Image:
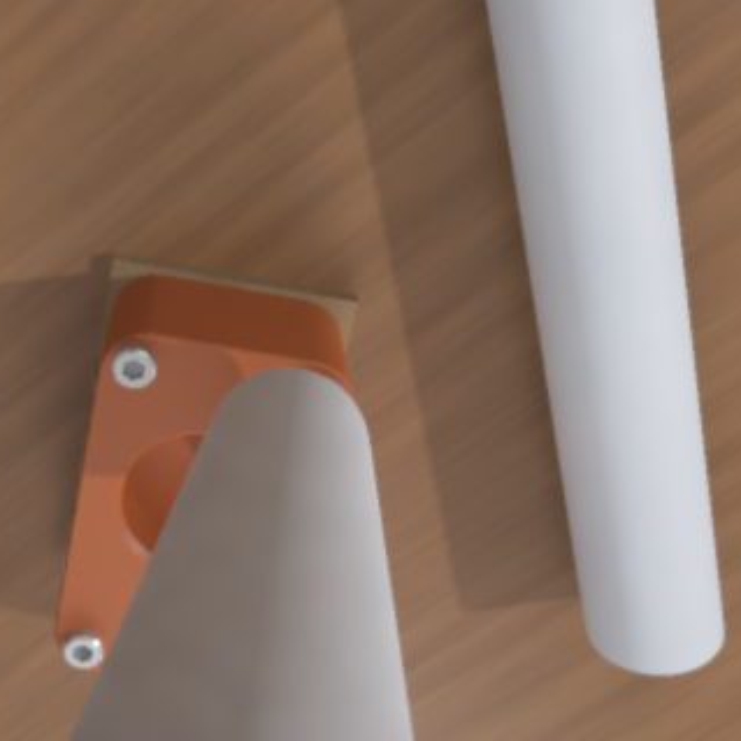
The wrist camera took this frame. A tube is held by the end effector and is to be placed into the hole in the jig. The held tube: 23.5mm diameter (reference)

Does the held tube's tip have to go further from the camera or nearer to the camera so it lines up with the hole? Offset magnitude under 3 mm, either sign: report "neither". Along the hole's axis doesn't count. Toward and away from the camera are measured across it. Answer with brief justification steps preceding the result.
Tip at (288, 448), hole at (199, 507)
Gap along the axis ≈ 13.6 mm
Pushed straight in, it lands at (283, 401)
Its miss has a component of 105.5 px nearer to the camera
Scale that way ≈ 5.45 px/mm
Offset = 105.5 / 5.45 = 19.4 mm
Answer: further
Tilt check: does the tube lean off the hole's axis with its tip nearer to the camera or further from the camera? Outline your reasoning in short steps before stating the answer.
If it were straight, the tube would be seen about 32° from end-on
It's seen about 15° from end-on
Its rear end leans 32 - 15 = 17° nearer to the camera, so its tip points further from the camera
Answer: further
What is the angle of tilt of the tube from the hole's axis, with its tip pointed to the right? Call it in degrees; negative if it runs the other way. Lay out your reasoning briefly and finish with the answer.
Tip at (288, 448)
50 mm back along its center line: (270, 573)
If it were straight, that would be at (311, 710)
The difference has a component of 39.6 px to the left
At about 9.78 px/mm, that's 39.6 / 9.78 = 4.0 mm
Its rear end leans asin(4.0 / 50) = 5° that way, so its tip points to the right
Answer: 5
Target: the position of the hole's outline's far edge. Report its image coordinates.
(201, 573)
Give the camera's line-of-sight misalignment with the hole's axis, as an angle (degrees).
35 degrees
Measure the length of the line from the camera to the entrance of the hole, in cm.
19.1 cm
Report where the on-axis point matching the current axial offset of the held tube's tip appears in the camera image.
(197, 560)
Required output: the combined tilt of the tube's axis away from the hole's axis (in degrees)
18 degrees
